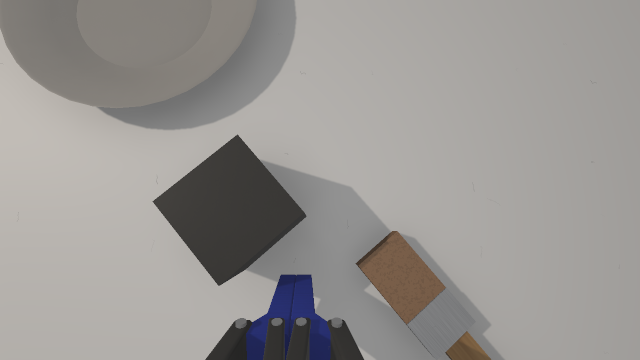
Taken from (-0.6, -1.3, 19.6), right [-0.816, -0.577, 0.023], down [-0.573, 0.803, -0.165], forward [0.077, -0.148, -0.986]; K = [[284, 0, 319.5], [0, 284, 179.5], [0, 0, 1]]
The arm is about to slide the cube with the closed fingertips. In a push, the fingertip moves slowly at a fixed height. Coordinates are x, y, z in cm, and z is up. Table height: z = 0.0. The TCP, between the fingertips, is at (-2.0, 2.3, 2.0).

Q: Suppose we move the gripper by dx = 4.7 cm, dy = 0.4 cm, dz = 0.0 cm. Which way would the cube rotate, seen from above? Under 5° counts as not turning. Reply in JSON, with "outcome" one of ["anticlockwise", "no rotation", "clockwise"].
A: {"outcome": "clockwise"}

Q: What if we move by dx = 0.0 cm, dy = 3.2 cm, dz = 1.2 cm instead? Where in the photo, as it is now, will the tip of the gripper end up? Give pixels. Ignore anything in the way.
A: (259, 349)
